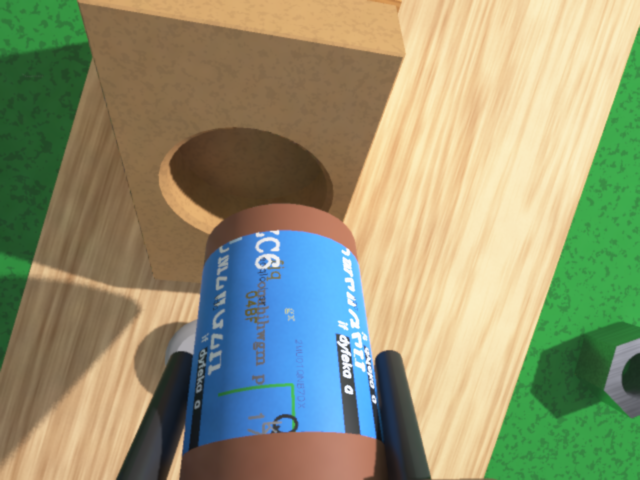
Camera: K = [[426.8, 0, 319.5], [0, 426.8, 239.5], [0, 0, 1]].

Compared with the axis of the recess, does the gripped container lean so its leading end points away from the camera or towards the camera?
away
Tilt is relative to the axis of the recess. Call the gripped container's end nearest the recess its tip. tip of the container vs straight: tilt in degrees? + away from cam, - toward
+2°
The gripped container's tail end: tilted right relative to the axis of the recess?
yes
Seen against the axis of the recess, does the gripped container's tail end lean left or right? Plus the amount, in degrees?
3° right
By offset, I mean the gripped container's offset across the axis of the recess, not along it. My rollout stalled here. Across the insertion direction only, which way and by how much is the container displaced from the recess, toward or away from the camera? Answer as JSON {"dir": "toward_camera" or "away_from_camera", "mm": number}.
{"dir": "away_from_camera", "mm": 5.8}
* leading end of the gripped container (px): (281, 247)
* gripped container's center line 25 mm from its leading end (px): (283, 321)
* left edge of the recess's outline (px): (166, 186)
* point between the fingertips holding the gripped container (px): (286, 364)
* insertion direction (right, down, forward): [0.00, -0.82, 0.57]
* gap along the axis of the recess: 15.2 mm
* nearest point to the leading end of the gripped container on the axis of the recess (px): (243, 233)
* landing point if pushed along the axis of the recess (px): (284, 209)
